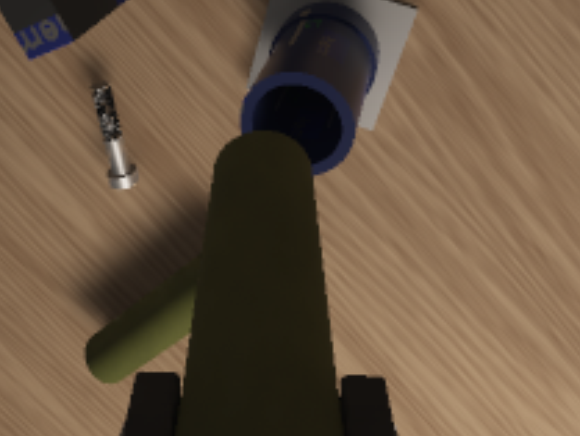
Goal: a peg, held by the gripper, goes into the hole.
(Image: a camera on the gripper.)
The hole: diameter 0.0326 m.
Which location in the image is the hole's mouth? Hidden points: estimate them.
[296, 126]

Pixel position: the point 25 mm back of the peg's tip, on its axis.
[262, 219]

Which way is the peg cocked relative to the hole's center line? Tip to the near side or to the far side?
far side

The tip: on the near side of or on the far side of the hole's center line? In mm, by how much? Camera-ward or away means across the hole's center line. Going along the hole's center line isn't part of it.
1 mm to the near side

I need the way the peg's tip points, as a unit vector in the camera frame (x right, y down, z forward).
[0.02, -0.38, 0.92]

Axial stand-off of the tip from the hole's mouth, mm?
37 mm

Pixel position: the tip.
[262, 174]

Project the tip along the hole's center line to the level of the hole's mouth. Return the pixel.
[286, 120]

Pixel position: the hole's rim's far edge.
[281, 161]

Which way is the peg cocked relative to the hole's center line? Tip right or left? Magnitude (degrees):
11° left

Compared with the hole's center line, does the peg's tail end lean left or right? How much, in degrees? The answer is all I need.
11° right

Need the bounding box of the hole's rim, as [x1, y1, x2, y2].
[252, 84, 342, 165]
